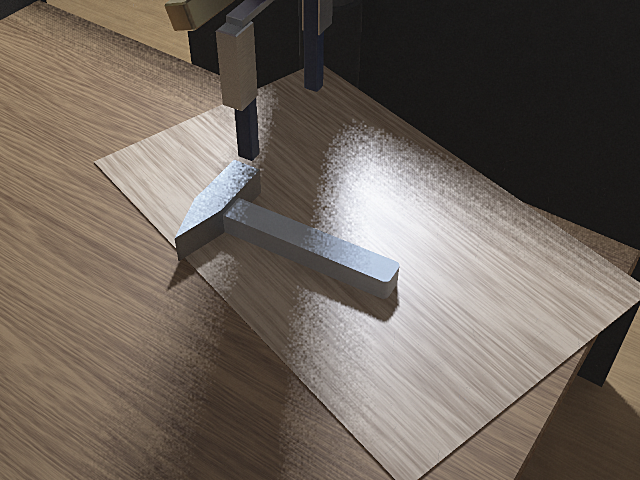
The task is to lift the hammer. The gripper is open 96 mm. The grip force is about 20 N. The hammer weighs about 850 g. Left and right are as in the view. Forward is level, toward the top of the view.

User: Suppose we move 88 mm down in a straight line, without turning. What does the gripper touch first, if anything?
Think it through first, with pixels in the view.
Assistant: Path of the gripper's tip: (282, 120) to (285, 196)
Height above the table: 156 mm to 68 mm
Nothing is in the way.
Answer: Nothing
